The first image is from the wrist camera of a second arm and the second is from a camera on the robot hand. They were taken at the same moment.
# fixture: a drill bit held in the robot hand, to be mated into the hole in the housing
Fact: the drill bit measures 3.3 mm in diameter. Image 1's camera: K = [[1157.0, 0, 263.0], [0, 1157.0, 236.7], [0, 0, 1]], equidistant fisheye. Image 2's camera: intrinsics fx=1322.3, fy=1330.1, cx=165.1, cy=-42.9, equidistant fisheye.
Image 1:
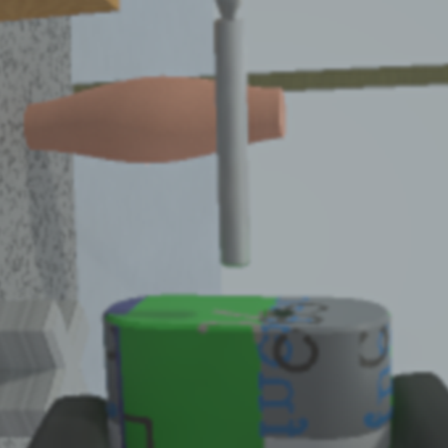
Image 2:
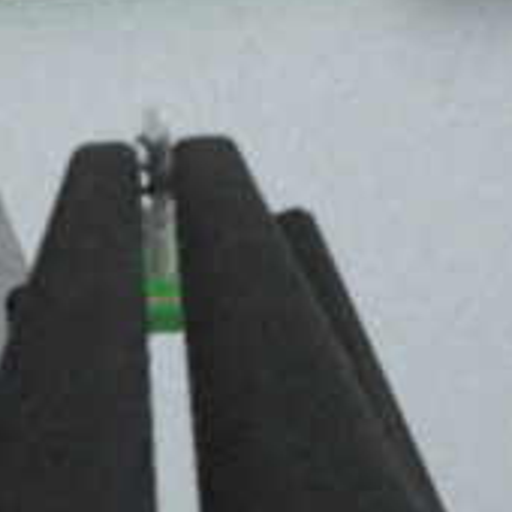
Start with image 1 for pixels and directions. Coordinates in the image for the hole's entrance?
x=276, y=313
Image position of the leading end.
x=235, y=265
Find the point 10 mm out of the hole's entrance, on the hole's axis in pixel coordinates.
x=274, y=221
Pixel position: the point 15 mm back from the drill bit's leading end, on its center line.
x=231, y=124
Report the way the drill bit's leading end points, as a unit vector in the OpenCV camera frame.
[0.02, 0.98, 0.18]
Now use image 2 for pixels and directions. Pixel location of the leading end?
x=161, y=270
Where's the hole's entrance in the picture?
x=192, y=267
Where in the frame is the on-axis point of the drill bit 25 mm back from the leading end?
x=158, y=220
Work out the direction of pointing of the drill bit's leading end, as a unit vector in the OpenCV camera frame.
[0.01, 0.44, 0.90]
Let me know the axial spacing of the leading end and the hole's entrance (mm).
6
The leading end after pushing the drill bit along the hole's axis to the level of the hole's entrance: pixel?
x=162, y=279
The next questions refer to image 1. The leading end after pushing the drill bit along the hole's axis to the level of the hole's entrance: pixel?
x=236, y=315
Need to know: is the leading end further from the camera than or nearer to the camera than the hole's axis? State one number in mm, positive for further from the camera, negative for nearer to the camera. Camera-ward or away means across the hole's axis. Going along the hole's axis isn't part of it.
-1
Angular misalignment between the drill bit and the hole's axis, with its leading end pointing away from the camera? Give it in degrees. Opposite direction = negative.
0
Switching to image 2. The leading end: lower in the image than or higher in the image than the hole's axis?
lower
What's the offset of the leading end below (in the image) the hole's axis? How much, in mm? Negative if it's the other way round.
2
